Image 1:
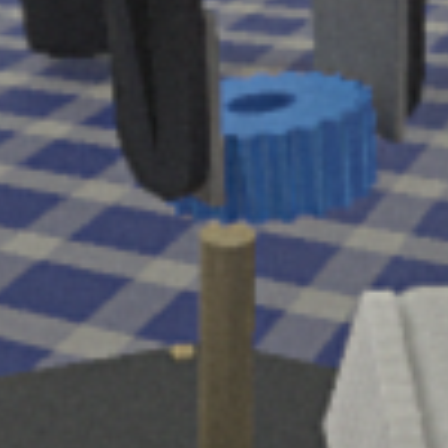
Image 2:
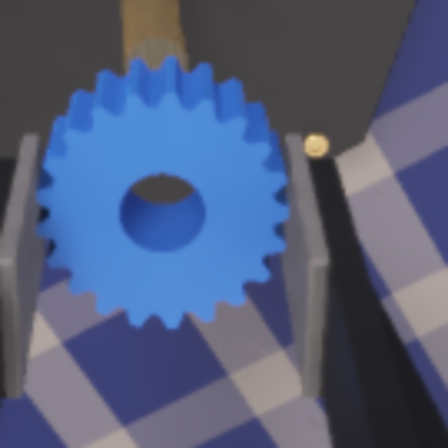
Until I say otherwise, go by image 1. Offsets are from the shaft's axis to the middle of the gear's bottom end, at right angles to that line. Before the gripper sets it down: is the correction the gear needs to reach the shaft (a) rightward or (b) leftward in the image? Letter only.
b
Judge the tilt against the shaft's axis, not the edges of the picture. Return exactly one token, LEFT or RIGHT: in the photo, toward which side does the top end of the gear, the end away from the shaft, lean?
LEFT
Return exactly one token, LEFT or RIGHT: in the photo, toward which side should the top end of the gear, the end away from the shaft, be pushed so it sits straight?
RIGHT
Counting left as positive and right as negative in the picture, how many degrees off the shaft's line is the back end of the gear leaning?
7°
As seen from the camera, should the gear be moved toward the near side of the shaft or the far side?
far
